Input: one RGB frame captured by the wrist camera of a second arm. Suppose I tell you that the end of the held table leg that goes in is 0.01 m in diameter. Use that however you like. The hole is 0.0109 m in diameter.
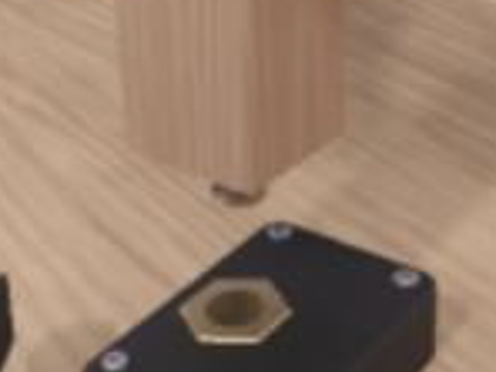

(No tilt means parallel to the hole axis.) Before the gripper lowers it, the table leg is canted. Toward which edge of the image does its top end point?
Right
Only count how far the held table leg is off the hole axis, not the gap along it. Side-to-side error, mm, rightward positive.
2.3 mm
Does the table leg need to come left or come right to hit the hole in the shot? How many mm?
Left, 2.3 mm
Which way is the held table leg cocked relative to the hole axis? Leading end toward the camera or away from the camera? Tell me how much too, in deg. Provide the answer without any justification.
Toward, 0.9 degrees
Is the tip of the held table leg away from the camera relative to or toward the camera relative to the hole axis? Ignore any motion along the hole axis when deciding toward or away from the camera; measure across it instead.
Away
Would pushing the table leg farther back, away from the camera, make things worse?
Yes
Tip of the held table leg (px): (238, 194)
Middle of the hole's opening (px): (235, 308)
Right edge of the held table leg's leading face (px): (266, 193)
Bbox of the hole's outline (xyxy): [204, 289, 265, 327]
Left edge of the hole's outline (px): (204, 310)
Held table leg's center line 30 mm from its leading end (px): (232, 35)
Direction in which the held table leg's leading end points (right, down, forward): [0.02, 0.88, 0.48]
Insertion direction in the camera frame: [0.05, 0.87, 0.50]
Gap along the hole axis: 18.3 mm
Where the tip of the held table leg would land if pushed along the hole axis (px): (245, 279)
